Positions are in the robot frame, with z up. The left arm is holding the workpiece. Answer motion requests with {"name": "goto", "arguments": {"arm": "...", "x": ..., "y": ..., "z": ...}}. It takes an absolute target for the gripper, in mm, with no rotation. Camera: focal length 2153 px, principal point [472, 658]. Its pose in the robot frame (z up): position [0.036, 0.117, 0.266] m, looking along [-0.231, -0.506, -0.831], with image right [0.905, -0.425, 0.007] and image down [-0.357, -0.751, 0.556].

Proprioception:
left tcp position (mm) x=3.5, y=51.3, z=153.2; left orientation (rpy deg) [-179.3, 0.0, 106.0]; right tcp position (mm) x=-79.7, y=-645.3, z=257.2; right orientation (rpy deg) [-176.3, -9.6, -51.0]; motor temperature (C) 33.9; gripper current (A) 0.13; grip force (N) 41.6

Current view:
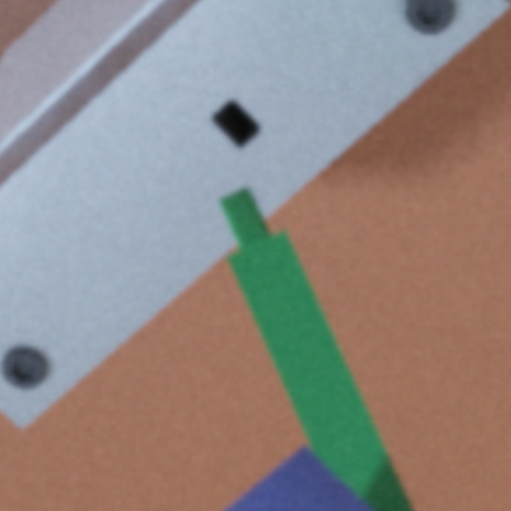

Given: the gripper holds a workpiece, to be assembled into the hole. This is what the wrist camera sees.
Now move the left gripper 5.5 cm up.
{"name": "goto", "arguments": {"arm": "left", "x": 3.5, "y": 51.3, "z": 208.2}}
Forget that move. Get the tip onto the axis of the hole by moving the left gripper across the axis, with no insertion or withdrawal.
{"name": "goto", "arguments": {"arm": "left", "x": 0.1, "y": 50.5, "z": 153.2}}
